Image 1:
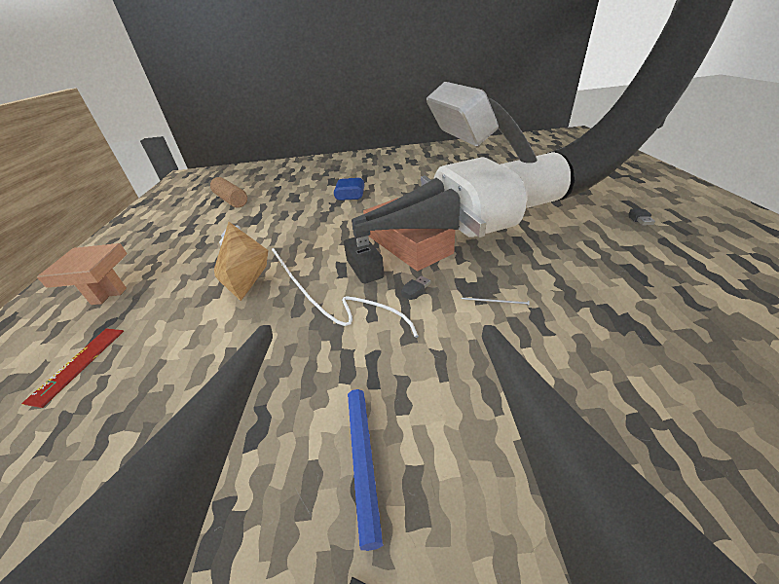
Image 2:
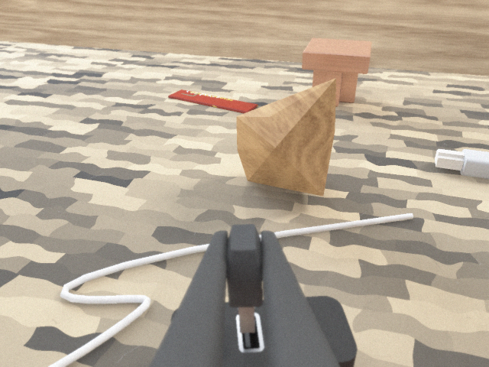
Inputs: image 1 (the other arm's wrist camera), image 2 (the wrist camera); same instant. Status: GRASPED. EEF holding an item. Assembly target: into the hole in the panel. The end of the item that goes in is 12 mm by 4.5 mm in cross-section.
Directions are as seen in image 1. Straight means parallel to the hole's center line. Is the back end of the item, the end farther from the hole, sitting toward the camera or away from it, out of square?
Toward the camera

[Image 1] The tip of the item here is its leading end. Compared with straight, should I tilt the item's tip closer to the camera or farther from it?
Closer to the camera.

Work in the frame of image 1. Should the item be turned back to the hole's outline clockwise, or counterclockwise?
counterclockwise

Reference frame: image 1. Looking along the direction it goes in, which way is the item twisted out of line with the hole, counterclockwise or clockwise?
It's twisted 4.9° clockwise out of line.

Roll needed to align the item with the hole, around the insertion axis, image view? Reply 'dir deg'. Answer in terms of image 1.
ccw 4.9

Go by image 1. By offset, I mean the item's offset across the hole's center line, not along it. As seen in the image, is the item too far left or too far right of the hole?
Too far right

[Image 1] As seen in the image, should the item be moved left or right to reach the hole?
Left

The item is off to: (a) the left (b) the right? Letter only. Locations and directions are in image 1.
b

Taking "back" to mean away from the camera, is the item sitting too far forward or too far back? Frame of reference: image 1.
too far forward
